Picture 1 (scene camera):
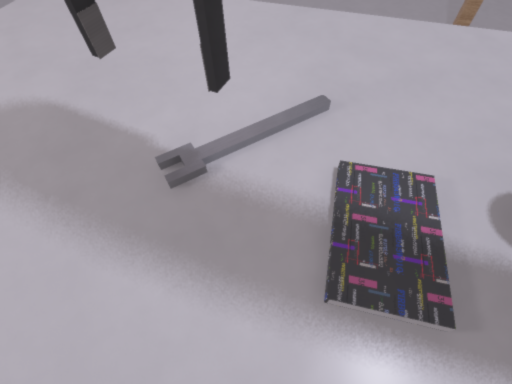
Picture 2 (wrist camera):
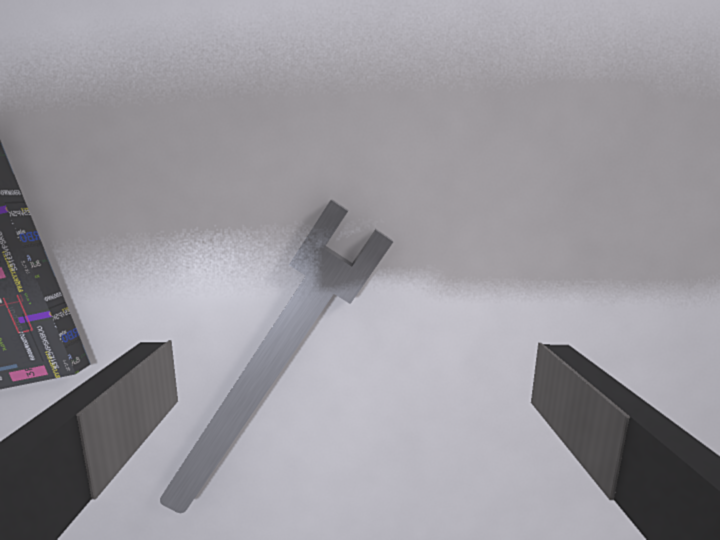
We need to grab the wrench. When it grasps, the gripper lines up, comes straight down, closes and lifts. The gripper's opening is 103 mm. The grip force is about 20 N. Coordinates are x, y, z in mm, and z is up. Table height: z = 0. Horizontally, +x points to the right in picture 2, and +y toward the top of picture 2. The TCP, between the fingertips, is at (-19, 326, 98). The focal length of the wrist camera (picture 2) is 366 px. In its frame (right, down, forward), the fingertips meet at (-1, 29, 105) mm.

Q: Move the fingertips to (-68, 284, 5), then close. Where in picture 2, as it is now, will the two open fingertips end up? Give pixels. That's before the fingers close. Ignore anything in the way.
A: (176, 359) and (361, 360)

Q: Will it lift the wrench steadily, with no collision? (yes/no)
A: yes

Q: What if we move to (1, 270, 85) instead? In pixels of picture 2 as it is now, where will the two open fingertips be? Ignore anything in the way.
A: (267, 500) and (556, 500)

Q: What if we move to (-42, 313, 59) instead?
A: (169, 352) and (428, 353)

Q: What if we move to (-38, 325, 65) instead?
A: (168, 331) and (444, 333)

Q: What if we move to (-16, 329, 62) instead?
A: (230, 317) and (501, 319)
